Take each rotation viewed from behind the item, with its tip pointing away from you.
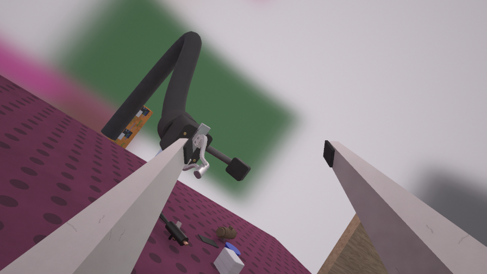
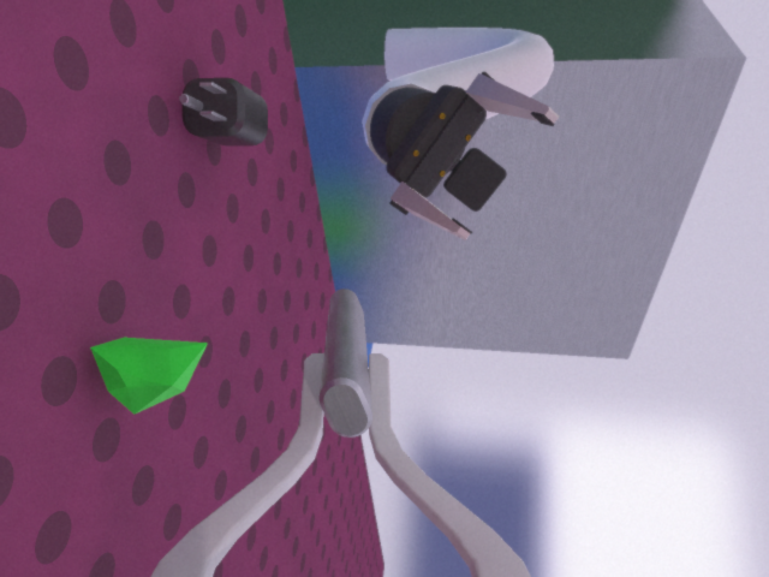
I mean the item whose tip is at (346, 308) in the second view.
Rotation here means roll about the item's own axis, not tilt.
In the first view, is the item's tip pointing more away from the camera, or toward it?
toward

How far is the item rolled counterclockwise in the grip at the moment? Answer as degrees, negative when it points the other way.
21.3
